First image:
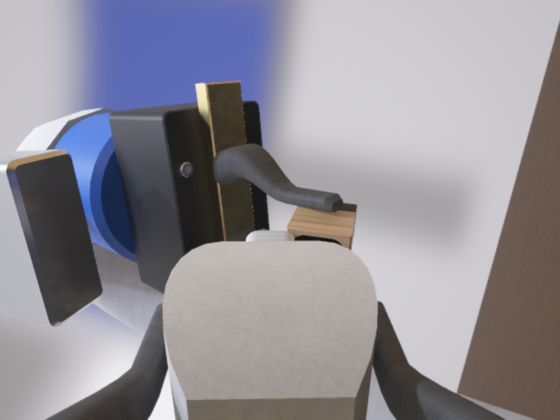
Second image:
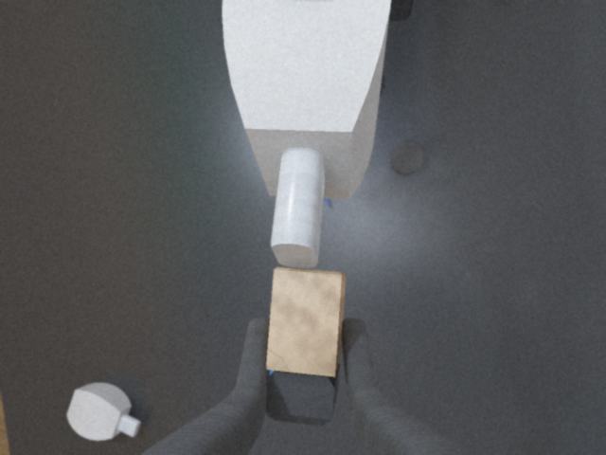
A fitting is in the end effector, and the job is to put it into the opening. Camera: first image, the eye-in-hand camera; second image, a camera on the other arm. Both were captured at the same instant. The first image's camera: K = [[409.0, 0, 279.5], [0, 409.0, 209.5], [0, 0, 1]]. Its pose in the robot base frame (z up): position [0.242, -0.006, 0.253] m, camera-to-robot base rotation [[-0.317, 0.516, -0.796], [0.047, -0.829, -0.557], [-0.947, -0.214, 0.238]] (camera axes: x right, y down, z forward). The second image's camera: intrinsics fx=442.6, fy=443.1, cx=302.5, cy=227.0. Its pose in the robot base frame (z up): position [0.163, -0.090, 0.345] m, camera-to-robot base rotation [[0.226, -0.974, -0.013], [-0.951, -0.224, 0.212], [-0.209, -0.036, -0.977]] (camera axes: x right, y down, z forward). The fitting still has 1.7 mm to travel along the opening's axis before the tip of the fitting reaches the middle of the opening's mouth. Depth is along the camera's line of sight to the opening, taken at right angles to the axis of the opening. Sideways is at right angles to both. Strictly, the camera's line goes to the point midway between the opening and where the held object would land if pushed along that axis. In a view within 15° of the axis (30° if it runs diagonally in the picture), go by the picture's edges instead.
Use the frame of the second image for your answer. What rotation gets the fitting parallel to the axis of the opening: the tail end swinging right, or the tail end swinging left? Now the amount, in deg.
1° left
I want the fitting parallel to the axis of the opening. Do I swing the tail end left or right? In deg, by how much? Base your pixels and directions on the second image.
1° left
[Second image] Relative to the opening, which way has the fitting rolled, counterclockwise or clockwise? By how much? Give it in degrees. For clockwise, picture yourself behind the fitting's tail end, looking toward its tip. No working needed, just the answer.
2° counterclockwise
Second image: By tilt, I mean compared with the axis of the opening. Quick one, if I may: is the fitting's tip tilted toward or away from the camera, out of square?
Toward
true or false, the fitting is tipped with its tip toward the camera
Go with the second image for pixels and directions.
true
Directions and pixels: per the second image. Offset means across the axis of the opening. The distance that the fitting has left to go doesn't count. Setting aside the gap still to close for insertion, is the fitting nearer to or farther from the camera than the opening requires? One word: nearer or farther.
nearer
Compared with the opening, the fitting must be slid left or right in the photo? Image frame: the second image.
Right
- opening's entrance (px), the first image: (317, 249)
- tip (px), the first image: (270, 240)
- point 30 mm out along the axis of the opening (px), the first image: (295, 317)
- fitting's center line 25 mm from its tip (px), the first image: (270, 293)
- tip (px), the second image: (295, 257)
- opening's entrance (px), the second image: (313, 270)
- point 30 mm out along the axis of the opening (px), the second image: (325, 107)
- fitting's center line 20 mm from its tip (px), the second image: (307, 141)
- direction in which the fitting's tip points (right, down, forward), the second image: [-0.09, 0.93, -0.35]
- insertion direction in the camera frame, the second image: [-0.07, 0.99, -0.10]
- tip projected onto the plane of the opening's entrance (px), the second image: (294, 268)
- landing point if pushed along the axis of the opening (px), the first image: (271, 237)
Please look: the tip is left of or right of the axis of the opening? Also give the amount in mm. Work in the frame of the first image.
12.6 mm left
